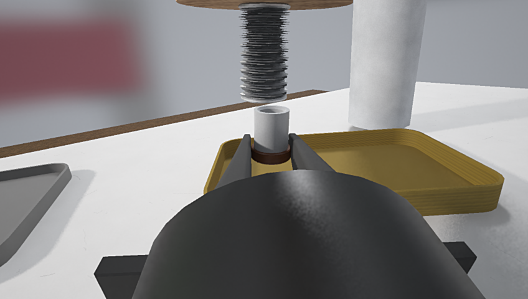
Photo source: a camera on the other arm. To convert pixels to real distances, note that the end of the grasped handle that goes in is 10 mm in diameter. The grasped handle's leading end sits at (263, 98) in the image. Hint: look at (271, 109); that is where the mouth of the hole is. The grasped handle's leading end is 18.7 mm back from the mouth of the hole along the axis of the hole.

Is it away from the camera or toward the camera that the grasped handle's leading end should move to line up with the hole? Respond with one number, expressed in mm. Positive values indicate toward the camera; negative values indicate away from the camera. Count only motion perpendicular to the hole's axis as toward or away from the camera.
-65.6
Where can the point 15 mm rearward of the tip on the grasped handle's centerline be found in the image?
(264, 19)
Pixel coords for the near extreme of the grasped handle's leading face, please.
(263, 103)
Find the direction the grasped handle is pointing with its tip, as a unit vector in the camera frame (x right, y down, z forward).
[-0.01, 0.92, 0.39]
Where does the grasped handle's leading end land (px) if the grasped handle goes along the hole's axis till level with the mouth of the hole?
(263, 177)
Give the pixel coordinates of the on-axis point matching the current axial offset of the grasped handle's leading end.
(272, 67)
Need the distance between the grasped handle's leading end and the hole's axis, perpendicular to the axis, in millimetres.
65.6 mm
